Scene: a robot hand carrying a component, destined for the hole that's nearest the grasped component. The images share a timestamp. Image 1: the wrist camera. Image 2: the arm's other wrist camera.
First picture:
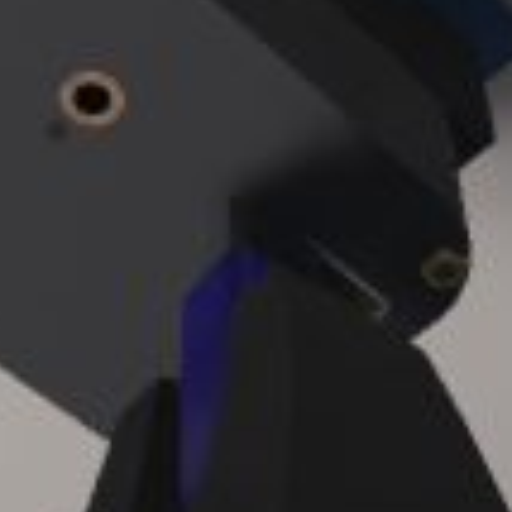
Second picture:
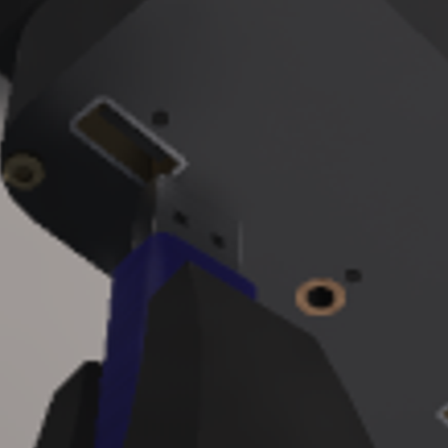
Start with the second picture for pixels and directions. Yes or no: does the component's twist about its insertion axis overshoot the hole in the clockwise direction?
No

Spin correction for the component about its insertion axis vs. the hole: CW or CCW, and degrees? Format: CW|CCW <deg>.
CW 7.3

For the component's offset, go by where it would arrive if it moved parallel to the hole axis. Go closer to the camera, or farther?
Closer.

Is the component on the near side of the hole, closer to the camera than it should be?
No

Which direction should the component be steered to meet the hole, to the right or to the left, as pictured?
It should be steered to the left.

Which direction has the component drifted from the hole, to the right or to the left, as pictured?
It has drifted to the right.

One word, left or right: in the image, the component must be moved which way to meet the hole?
left
